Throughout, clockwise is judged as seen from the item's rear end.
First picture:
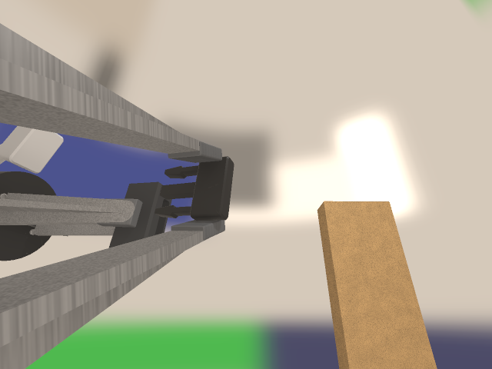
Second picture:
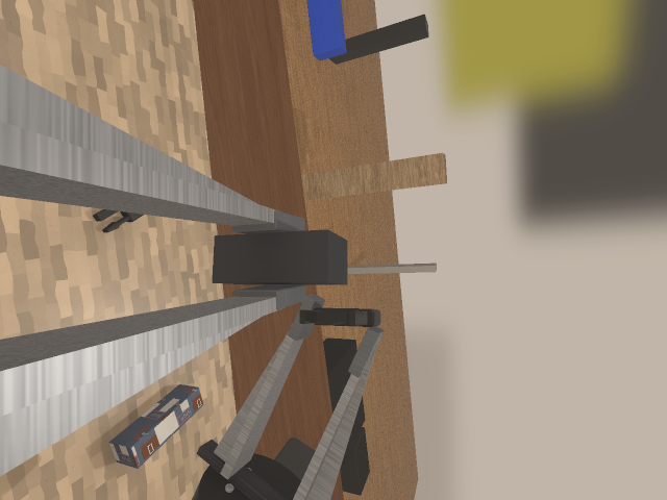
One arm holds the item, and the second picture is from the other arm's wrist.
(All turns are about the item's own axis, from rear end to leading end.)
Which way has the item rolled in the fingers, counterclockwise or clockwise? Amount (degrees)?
25.4 degrees clockwise
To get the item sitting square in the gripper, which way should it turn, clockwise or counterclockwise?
Counterclockwise
